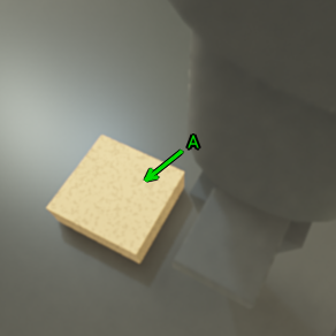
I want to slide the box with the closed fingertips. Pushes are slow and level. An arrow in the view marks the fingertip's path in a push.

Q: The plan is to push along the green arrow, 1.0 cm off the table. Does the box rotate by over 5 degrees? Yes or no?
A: No
